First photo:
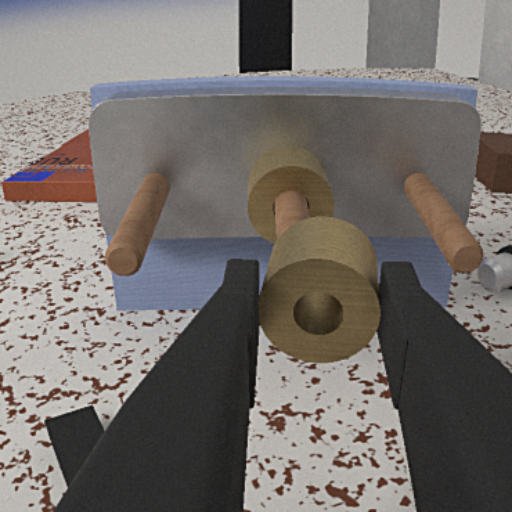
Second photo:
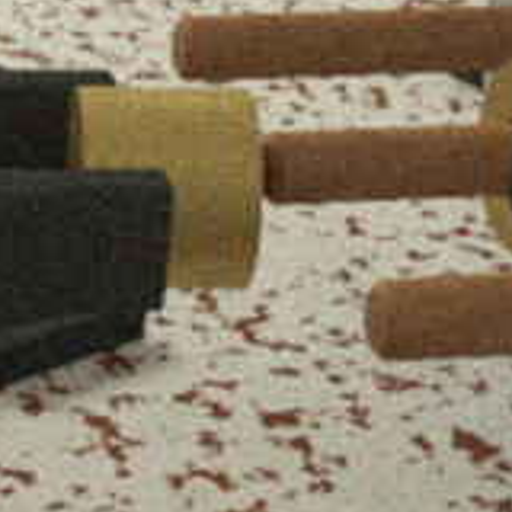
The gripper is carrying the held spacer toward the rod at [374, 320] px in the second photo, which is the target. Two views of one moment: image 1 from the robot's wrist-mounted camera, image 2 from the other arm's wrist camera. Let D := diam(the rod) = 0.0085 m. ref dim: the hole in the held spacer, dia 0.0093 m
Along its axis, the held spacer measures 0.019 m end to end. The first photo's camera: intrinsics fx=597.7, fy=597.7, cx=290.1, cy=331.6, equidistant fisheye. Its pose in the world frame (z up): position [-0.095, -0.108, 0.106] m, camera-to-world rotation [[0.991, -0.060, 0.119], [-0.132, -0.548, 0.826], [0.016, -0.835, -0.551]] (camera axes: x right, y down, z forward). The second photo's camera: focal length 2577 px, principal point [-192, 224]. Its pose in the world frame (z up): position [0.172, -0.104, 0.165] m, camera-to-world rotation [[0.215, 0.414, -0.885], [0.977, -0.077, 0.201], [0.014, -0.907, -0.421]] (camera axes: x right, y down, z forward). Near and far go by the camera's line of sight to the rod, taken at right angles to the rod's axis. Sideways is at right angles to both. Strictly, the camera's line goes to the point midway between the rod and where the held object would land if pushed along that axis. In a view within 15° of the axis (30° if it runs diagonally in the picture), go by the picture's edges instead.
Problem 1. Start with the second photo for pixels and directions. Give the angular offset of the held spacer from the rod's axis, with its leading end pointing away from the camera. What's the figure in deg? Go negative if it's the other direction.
-8
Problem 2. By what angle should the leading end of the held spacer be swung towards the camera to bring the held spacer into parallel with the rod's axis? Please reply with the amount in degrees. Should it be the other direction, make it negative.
-8
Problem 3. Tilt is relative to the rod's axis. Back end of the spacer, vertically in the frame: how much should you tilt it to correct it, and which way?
3°, down
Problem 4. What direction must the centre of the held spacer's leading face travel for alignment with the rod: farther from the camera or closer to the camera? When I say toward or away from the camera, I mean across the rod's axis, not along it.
Closer
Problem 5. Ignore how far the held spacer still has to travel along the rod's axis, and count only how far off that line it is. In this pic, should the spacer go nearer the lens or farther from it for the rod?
Nearer
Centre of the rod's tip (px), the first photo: [467, 259]
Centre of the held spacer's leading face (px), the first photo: [323, 265]
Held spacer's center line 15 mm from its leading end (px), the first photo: [319, 302]
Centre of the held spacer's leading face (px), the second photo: [247, 188]
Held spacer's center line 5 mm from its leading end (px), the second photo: [201, 188]
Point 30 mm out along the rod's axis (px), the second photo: [80, 335]
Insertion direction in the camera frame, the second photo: [0.99, -0.04, 0.12]
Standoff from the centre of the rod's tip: 4 mm
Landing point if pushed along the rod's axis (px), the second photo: [277, 187]
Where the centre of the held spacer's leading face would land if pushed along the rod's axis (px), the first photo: [322, 257]
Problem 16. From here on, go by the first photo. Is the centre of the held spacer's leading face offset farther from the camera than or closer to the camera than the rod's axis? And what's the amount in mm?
Closer, 15 mm
